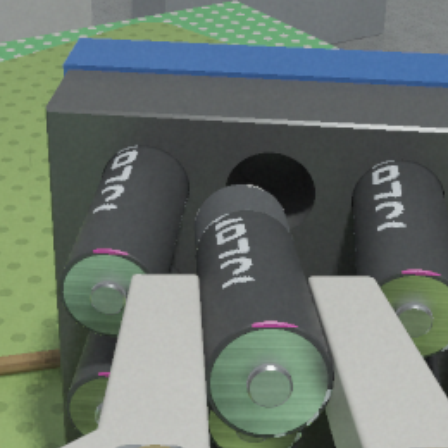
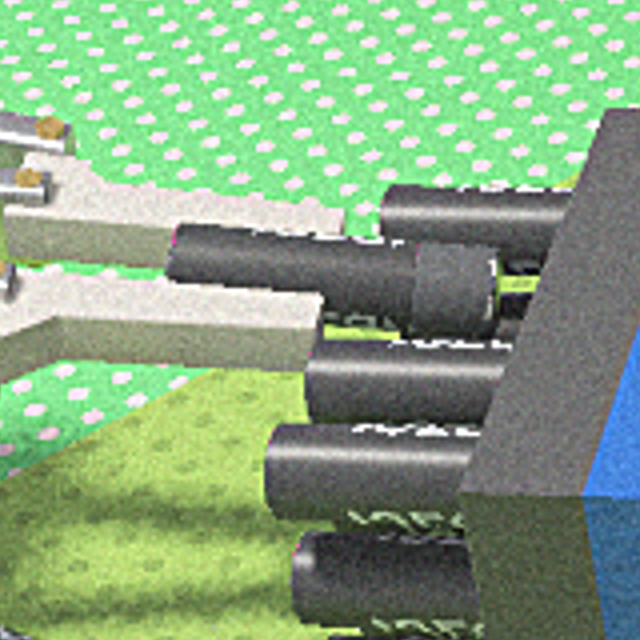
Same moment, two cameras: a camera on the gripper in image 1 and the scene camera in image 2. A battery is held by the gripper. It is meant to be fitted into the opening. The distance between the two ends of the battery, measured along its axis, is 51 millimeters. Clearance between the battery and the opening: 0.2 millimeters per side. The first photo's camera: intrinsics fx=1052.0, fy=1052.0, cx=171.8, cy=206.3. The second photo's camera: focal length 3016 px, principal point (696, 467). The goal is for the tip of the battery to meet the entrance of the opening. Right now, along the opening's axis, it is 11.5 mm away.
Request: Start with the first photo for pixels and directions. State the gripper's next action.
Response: Tilt the battery's tail end 7° left and 10° to the far side, pivoting on its tip. Move the battery 4.0 mm right and 0.6 mm to the near side. Then push it straight in.
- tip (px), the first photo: (240, 227)
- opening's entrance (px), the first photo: (269, 193)
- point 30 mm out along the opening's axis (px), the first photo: (260, 292)
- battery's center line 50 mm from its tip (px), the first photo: (269, 382)
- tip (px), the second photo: (497, 294)
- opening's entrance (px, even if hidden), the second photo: (563, 309)
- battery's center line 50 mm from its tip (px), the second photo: (175, 267)
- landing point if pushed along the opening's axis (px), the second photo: (569, 295)
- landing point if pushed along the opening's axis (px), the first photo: (245, 193)
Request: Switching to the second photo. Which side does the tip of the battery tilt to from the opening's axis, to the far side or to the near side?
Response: far side
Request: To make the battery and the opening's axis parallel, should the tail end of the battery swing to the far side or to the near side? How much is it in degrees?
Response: far side, 12°
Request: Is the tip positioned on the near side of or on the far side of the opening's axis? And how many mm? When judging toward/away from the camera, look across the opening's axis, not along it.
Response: far side, 3.4 mm
